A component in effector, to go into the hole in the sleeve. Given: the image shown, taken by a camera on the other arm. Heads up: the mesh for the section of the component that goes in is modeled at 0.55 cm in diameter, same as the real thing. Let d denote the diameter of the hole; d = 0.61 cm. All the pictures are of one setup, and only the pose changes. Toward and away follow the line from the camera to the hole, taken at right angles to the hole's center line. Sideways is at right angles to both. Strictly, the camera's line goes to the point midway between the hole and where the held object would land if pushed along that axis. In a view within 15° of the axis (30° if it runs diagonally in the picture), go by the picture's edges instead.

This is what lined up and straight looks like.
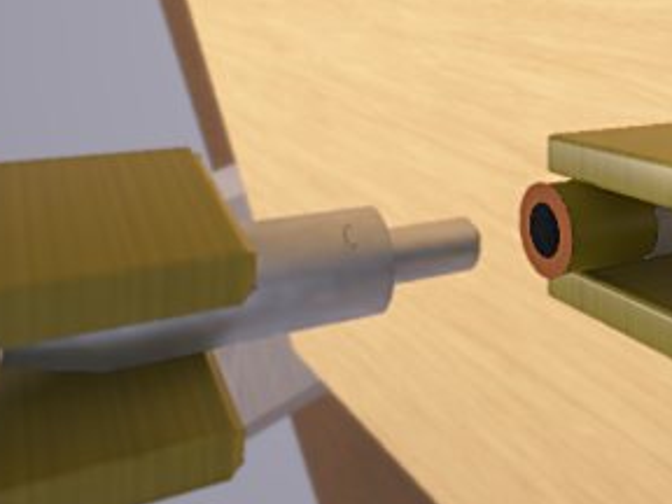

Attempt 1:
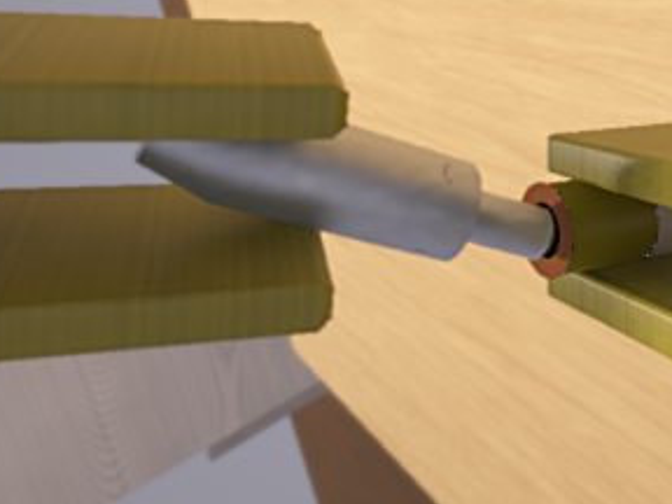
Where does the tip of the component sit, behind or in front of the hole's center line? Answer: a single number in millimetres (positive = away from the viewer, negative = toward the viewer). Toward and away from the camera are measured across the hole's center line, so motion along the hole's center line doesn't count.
-1.1

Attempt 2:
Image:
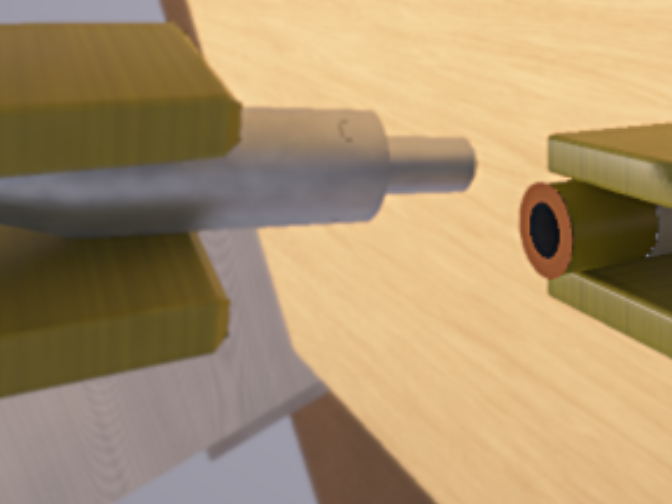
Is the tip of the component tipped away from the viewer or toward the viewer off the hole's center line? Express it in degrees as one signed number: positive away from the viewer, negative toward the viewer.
3.1
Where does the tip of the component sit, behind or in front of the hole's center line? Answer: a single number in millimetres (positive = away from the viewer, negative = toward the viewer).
-5.1

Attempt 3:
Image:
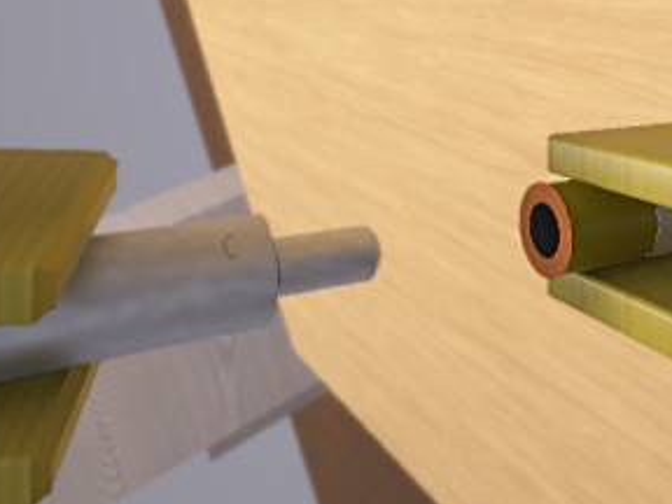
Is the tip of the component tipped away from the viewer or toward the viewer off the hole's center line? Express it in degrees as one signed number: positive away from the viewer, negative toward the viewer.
-0.5
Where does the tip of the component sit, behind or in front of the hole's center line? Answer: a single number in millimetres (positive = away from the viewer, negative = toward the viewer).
2.4

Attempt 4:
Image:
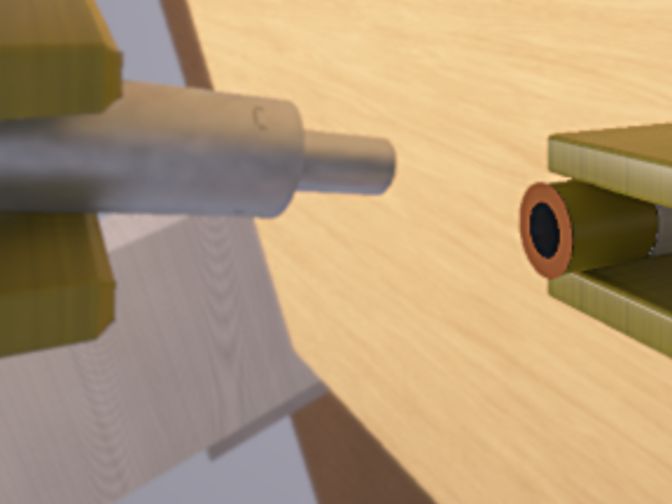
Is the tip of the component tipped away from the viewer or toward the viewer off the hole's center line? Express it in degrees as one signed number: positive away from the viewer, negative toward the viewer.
8.5
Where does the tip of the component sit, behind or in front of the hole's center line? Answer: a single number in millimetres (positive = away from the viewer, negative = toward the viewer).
-4.2

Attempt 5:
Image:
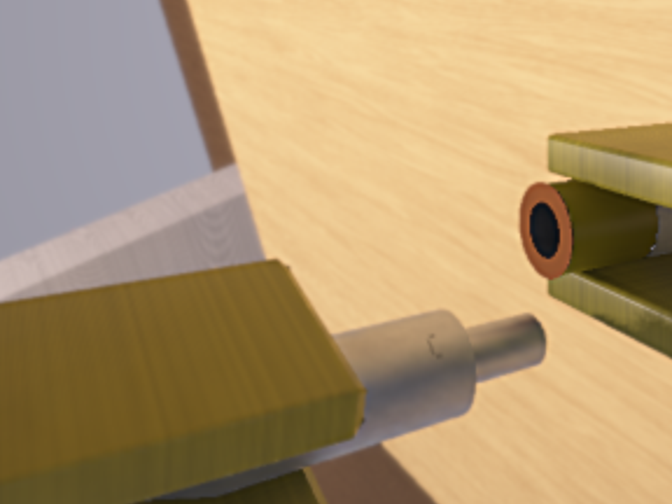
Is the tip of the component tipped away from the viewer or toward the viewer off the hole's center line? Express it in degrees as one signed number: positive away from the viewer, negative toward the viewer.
3.2

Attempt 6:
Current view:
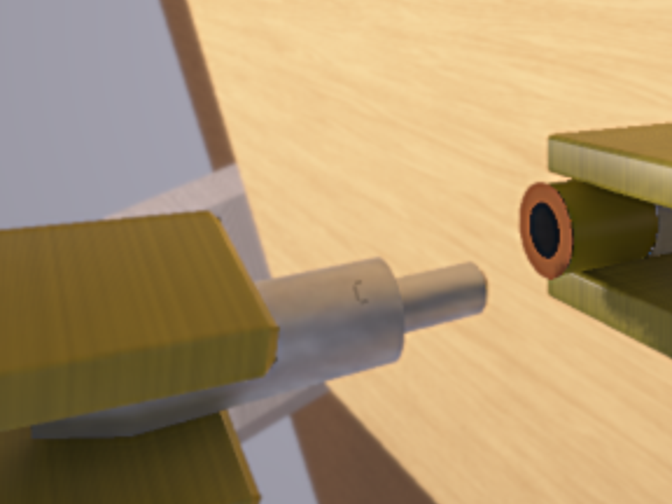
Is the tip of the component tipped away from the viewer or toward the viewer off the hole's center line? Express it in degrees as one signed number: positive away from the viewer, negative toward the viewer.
-1.3
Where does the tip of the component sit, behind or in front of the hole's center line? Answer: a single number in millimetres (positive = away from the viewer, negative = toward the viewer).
3.6

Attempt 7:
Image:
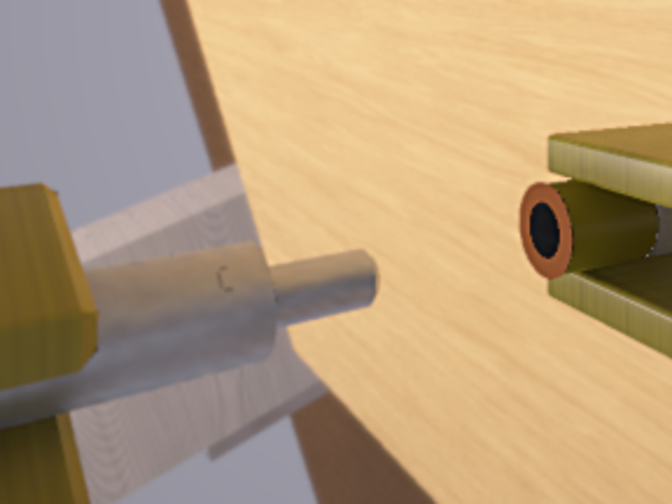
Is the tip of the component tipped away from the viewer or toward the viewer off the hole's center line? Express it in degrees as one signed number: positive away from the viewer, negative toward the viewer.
2.7
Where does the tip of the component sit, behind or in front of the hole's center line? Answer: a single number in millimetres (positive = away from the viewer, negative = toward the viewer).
-0.2
